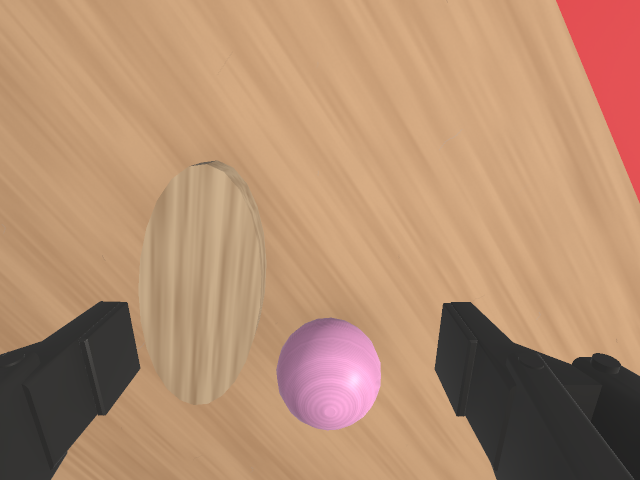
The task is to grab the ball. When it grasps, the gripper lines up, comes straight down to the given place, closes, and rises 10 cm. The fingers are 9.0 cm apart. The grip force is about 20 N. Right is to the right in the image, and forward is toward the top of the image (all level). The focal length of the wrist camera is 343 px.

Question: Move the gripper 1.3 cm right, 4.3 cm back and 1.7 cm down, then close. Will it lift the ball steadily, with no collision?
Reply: No.

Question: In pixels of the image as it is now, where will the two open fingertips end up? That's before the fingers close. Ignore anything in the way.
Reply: (211, 406) and (446, 406)

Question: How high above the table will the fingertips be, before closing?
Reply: 4.2 cm
